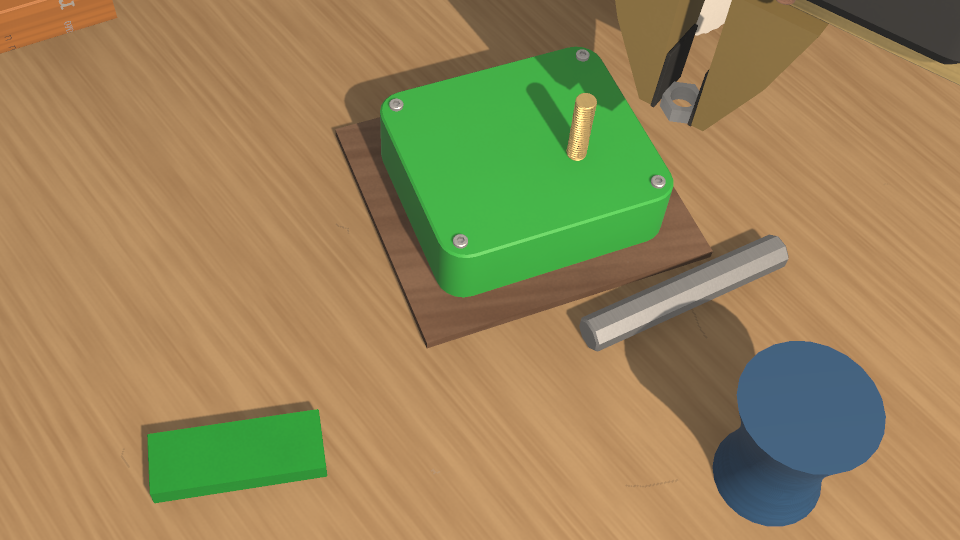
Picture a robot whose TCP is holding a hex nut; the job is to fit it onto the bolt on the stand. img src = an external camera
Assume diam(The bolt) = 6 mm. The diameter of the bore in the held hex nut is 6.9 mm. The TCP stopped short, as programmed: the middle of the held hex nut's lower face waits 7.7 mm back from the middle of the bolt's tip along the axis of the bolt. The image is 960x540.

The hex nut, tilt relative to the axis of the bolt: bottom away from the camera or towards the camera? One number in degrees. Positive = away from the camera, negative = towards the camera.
2

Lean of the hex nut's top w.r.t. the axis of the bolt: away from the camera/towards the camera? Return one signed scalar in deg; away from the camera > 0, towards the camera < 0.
-2

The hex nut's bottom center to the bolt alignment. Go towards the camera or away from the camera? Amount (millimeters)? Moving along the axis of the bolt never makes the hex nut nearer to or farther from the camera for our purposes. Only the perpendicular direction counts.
away, 3 mm

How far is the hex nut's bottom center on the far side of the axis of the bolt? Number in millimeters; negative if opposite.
-3

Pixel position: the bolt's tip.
[586, 100]

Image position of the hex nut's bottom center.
[680, 109]

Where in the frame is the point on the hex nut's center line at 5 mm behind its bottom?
[683, 97]

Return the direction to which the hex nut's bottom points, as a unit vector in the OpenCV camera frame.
[-0.03, 0.52, 0.85]

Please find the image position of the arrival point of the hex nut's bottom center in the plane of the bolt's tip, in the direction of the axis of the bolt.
[674, 128]
